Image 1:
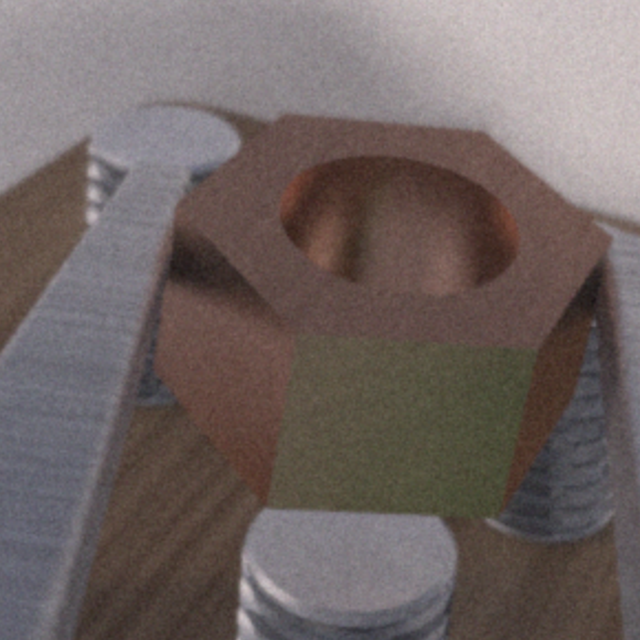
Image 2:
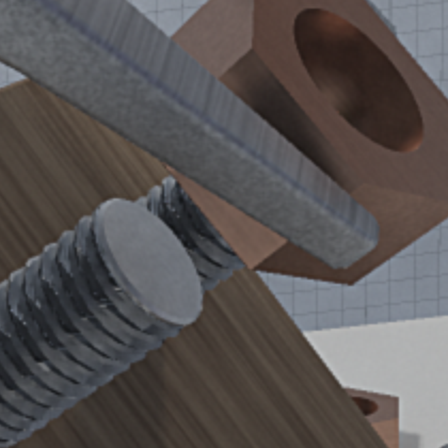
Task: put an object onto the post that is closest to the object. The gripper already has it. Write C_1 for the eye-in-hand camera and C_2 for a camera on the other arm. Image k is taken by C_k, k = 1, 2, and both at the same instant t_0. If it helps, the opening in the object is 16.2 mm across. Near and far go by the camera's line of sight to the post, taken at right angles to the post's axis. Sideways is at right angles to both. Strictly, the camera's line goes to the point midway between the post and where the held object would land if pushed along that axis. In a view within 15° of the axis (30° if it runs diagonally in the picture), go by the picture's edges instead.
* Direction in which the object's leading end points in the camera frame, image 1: [-0.19, 0.91, 0.37]
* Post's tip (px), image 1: (352, 542)

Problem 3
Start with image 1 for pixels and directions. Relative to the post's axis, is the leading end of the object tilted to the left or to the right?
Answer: Left
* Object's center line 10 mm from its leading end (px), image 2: (329, 104)
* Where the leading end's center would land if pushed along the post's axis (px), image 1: (351, 556)
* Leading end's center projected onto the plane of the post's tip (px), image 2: (143, 249)
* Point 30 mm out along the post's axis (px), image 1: (389, 171)
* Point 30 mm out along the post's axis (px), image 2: (399, 77)
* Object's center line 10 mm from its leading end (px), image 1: (391, 266)

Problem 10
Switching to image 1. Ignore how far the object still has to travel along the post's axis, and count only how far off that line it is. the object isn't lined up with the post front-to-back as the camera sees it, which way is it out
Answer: forward, toward the camera
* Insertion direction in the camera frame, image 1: [-0.11, 0.95, 0.30]
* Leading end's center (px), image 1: (368, 385)
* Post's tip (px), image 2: (153, 258)
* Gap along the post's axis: 1.42 cm

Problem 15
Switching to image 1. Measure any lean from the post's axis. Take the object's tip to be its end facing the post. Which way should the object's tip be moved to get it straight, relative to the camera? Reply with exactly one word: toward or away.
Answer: toward

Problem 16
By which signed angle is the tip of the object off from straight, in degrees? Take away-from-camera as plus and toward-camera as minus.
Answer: +5°
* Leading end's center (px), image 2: (251, 168)

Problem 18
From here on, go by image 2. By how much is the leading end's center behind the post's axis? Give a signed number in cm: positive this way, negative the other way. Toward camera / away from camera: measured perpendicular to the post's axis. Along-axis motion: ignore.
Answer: -0.06

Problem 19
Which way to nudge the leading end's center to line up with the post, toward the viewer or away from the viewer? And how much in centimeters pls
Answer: Away, 0.06 cm

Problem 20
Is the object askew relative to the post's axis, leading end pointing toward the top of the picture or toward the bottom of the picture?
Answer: Down
